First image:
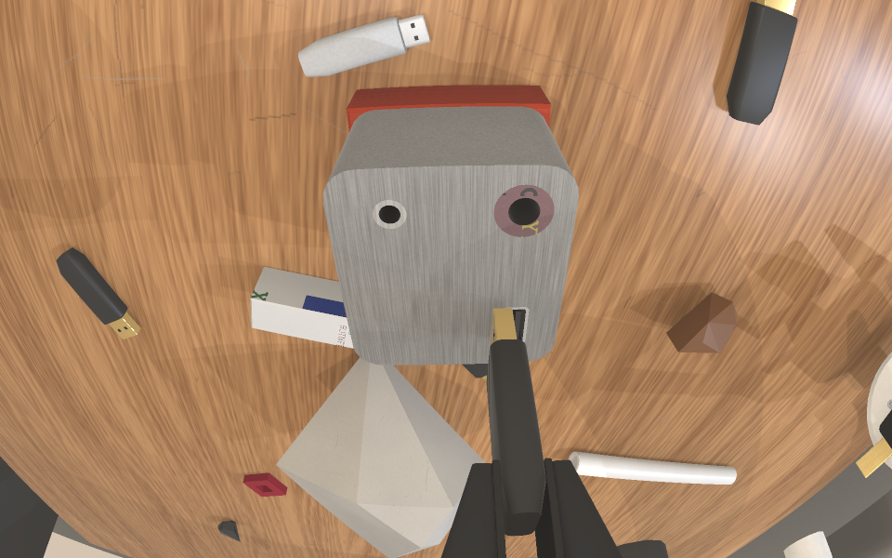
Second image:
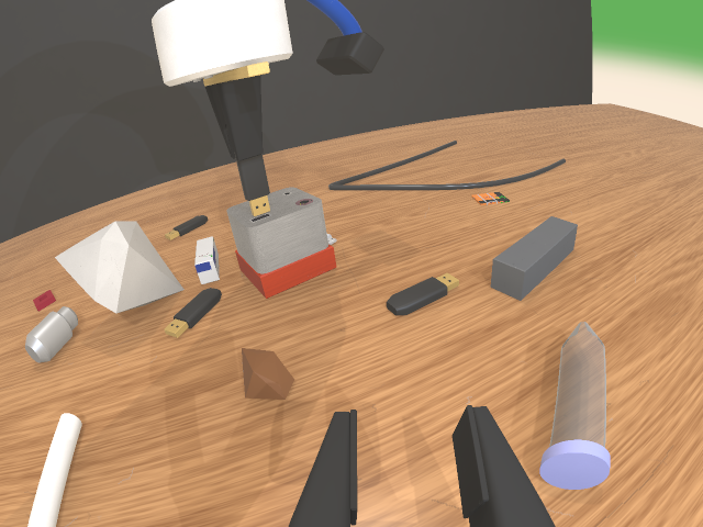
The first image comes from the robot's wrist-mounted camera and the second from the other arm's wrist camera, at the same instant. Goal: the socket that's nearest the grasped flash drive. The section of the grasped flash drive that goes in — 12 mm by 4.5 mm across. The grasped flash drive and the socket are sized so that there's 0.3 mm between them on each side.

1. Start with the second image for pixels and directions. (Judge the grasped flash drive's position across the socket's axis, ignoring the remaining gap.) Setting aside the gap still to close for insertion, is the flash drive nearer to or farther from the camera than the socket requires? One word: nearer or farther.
farther
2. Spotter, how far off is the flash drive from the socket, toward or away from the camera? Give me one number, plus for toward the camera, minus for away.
-4 mm
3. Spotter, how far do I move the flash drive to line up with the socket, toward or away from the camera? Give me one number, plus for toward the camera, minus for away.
+4 mm
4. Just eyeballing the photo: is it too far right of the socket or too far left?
It's too far right.
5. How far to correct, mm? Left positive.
1 mm
